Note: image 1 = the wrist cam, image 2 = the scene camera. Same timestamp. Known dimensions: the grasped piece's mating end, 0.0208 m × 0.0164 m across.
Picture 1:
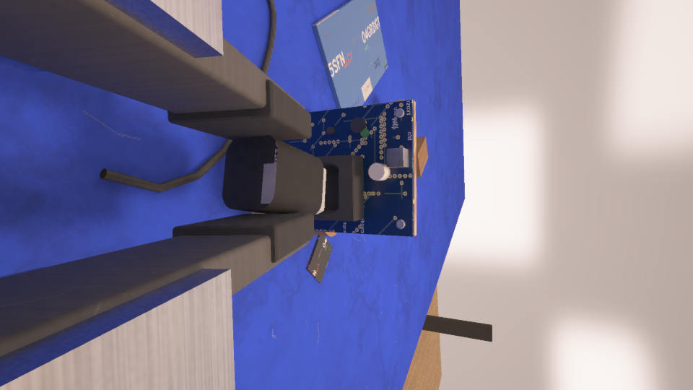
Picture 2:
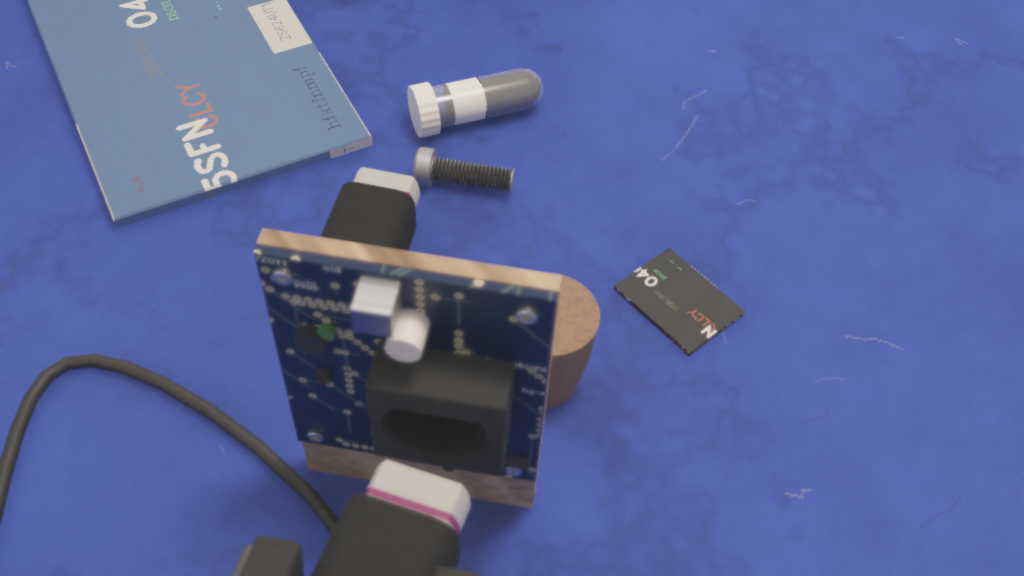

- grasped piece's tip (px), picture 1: (313, 190)
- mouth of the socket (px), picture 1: (324, 188)
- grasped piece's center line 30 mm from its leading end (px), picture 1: (268, 177)
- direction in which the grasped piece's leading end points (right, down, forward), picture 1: [0.42, 0.13, 0.90]
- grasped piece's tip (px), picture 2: (424, 484)
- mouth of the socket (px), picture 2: (435, 434)
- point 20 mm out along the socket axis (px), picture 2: (415, 518)
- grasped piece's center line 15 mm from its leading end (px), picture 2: (396, 549)
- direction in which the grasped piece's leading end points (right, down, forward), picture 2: [0.33, -0.74, 0.59]
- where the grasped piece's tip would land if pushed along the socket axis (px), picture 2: (438, 429)
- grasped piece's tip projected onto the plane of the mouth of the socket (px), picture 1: (328, 189)
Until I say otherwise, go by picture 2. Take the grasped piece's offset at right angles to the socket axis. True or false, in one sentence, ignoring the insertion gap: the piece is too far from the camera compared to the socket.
False, it is not too far from the camera.
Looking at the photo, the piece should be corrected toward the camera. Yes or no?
No
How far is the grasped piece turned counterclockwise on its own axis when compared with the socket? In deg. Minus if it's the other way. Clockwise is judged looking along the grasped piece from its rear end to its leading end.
1
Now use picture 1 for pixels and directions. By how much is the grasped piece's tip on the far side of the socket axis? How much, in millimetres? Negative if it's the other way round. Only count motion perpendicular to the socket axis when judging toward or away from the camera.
-2
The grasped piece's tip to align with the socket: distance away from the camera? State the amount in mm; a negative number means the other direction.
2
